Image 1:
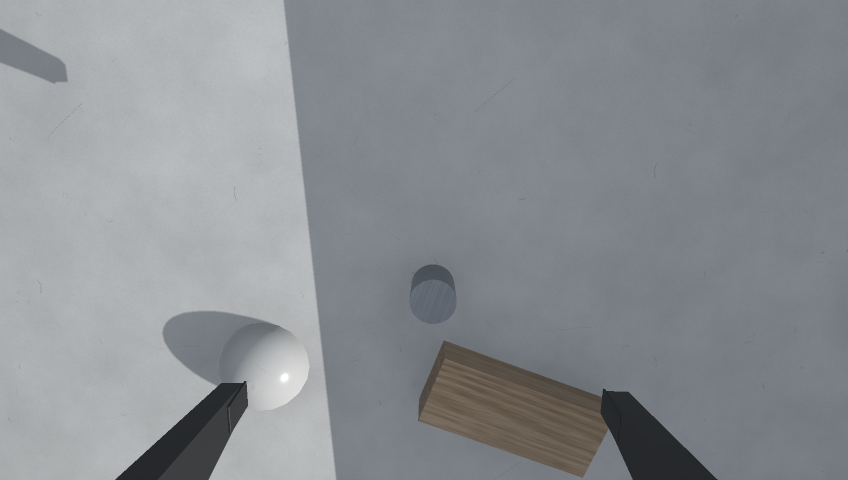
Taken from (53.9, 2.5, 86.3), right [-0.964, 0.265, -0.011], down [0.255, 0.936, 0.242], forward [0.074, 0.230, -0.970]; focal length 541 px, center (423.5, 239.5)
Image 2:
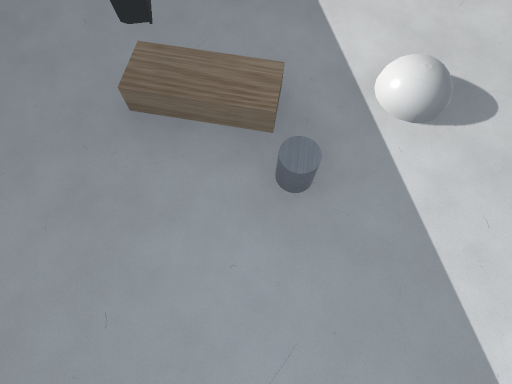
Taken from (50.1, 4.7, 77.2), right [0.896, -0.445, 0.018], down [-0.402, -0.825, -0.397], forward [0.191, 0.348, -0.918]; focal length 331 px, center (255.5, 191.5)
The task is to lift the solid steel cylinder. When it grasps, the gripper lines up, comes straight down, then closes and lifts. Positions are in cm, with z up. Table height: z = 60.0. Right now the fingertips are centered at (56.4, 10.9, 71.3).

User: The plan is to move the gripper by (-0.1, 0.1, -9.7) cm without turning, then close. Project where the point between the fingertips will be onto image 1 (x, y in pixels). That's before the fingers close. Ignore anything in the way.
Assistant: (429, 293)

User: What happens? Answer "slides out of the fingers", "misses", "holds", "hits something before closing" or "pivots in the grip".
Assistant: holds

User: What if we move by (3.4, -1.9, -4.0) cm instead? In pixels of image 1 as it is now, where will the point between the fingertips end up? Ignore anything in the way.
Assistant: (325, 318)

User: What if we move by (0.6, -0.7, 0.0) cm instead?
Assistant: (400, 381)

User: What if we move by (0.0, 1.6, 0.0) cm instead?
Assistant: (437, 440)

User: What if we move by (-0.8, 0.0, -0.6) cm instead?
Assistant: (448, 381)

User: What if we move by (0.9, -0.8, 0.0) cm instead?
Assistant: (387, 380)

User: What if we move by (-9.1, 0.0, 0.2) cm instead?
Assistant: (724, 328)

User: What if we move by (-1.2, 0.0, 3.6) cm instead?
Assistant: (471, 464)
